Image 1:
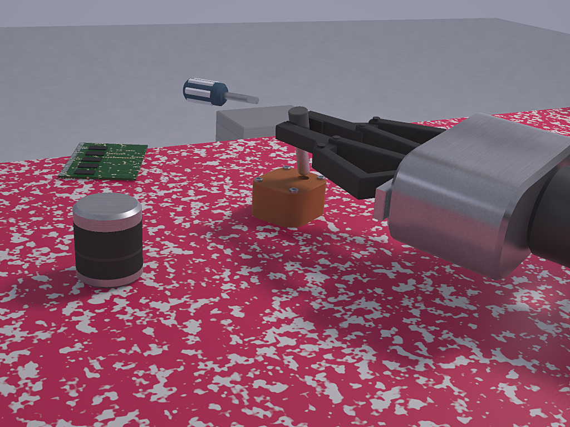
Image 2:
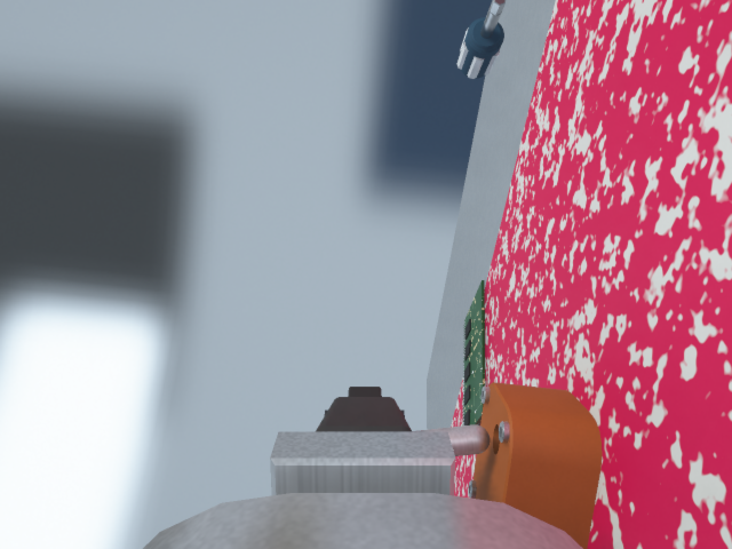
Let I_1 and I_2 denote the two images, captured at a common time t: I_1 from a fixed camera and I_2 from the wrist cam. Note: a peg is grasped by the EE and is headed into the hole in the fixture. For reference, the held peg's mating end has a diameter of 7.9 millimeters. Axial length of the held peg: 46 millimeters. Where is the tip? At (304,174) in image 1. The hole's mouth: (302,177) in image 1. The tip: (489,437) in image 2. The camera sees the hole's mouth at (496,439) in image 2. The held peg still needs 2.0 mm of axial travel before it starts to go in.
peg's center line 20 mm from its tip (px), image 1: (301,147)
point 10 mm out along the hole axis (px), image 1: (304,163)
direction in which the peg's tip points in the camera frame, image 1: [0.10, 0.83, 0.55]
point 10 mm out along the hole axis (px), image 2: (460,435)
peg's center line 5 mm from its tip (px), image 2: (471,439)
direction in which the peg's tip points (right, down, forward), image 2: [0.99, -0.13, -0.08]
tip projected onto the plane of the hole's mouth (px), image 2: (496,438)
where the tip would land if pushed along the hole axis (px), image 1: (303,177)
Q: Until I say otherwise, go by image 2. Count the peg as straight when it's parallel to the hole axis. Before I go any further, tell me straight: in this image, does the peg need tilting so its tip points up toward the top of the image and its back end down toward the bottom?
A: No
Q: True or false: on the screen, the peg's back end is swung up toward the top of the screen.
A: False
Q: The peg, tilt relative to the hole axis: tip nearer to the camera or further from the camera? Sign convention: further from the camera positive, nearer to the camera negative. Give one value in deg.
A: -7
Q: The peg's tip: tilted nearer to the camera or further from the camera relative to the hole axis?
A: nearer
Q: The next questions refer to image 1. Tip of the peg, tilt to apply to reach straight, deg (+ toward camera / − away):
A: 11°
